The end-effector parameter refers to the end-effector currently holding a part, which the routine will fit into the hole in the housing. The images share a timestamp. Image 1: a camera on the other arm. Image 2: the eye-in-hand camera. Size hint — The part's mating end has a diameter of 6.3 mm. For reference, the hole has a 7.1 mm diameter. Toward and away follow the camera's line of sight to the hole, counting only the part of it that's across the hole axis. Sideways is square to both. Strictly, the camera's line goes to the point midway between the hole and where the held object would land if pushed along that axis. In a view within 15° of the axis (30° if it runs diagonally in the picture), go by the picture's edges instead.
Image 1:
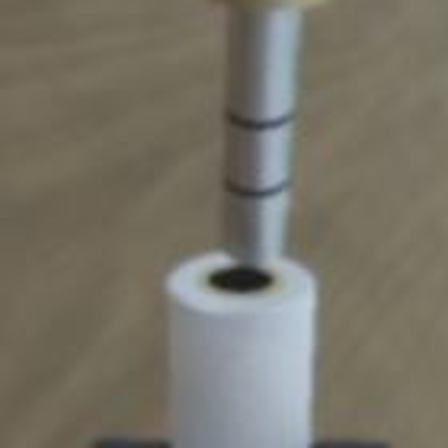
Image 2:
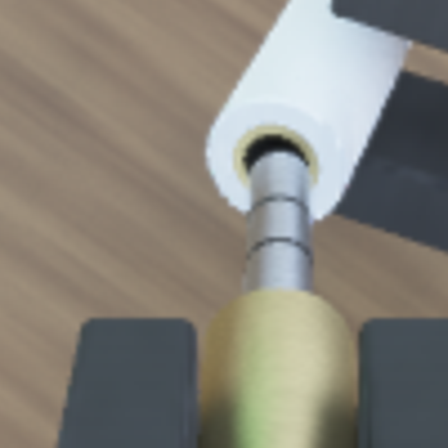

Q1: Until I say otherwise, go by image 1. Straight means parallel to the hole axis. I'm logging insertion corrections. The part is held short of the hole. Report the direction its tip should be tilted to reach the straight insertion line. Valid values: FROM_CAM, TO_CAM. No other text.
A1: TO_CAM
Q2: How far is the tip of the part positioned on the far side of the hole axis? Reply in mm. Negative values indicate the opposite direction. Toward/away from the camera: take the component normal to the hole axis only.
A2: -1.2
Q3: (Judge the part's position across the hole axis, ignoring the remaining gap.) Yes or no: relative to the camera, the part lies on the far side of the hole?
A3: No
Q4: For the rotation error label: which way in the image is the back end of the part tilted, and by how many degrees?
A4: Right, 2°
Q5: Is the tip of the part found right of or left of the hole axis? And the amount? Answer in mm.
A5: right, 1.1 mm
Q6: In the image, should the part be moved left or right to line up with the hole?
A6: Left
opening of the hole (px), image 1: (240, 280)
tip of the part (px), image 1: (251, 253)
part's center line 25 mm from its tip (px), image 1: (262, 27)
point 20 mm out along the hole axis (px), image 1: (241, 90)
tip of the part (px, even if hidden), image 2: (279, 175)
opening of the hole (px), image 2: (275, 164)
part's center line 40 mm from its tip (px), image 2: (277, 420)
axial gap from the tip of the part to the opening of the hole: 3.5 mm
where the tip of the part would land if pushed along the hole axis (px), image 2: (288, 158)
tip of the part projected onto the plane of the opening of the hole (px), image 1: (251, 284)
